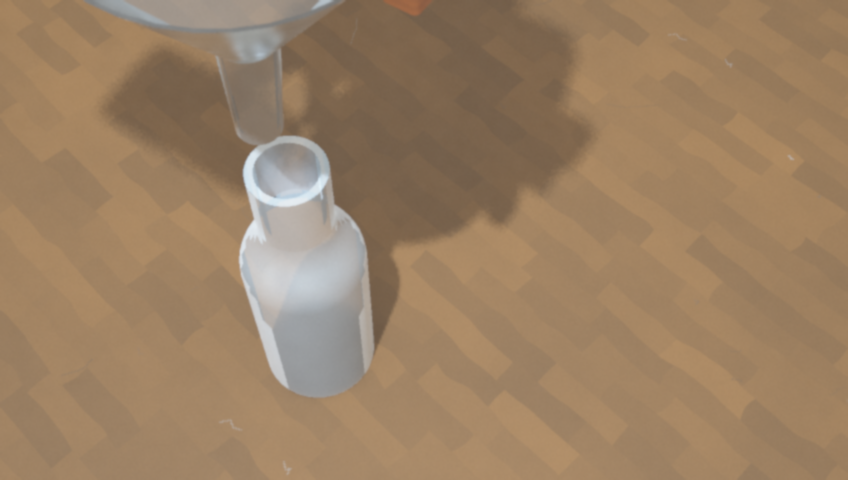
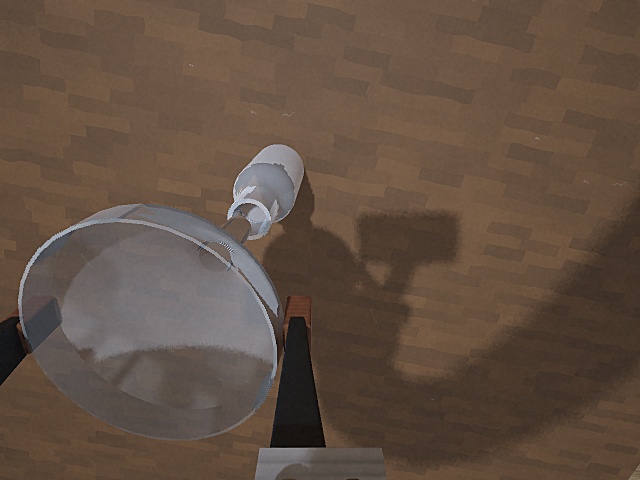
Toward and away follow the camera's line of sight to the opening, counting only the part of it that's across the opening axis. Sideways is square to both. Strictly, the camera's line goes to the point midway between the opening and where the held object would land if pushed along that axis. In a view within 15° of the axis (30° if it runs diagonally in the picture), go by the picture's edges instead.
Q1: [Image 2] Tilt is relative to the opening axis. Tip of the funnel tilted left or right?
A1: Right
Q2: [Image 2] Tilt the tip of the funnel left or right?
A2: Left
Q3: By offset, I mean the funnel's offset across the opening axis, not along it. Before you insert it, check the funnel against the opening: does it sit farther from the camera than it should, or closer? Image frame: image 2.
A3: Closer
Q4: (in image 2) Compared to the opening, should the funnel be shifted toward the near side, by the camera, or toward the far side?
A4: Toward the far side, 4.3 mm.
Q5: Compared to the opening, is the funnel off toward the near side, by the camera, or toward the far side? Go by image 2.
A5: Toward the near side, 4.3 mm.
